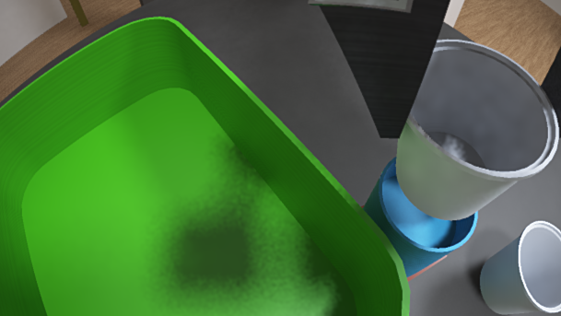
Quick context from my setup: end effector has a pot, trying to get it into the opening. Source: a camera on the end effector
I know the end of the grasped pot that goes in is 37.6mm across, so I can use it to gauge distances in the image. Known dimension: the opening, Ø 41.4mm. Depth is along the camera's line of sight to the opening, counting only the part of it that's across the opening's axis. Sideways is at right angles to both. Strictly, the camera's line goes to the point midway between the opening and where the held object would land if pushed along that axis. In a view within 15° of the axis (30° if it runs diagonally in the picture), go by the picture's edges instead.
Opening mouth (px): [431, 197]
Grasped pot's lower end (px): [444, 172]
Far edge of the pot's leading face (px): [467, 142]
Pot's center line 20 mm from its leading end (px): [460, 142]
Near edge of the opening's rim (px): [401, 231]
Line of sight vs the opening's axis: 38 degrees
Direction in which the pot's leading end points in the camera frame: [0.17, 0.39, 0.91]
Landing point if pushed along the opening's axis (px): [432, 186]

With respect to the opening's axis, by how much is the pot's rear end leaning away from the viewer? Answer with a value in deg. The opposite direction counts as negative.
-9

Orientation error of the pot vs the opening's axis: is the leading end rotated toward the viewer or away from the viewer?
Away

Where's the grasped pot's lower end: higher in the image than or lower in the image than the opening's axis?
Higher

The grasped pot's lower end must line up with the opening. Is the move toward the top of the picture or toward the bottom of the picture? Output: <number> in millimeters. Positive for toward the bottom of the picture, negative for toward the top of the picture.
3

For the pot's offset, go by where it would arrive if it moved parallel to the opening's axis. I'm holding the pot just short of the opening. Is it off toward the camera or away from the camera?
It's off away from the camera.

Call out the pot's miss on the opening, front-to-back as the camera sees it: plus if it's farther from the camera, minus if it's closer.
+5 mm
